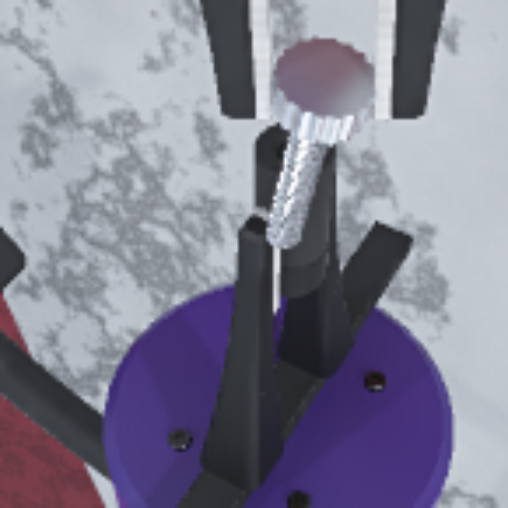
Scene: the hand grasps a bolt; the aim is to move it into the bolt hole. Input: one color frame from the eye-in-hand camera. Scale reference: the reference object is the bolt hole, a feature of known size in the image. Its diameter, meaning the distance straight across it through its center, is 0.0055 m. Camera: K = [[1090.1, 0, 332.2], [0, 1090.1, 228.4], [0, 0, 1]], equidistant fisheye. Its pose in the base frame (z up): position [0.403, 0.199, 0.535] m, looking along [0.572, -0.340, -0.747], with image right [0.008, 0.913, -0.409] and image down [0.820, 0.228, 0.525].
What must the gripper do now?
Tilt the bolt's rear end 7° left and 7° to the far side, pivoting on its tip. Move the bolt 1.3 mm right and 20.5 mm to the far side. Then slide it straight in.
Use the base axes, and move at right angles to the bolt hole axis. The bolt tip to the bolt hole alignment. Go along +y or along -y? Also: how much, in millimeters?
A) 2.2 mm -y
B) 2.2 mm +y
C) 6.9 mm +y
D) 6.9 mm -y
D
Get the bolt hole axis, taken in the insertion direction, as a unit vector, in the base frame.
[0.96, -0.17, -0.23]
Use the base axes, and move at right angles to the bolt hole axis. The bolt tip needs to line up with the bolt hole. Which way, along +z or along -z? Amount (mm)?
18.5 mm -z
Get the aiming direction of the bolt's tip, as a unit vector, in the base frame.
[0.90, -0.33, -0.29]
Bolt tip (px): (283, 234)
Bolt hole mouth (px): (294, 148)
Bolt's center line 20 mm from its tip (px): (305, 152)
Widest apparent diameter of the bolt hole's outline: 35 px
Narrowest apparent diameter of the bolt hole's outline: 26 px
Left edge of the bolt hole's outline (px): (276, 147)
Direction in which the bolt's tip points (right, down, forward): [-0.18, 0.51, 0.84]
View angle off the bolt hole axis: 43°
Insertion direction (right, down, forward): [-0.05, 0.62, 0.78]
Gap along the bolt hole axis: 4.5 mm
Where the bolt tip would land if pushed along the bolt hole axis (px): (282, 253)
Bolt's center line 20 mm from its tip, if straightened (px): (285, 135)
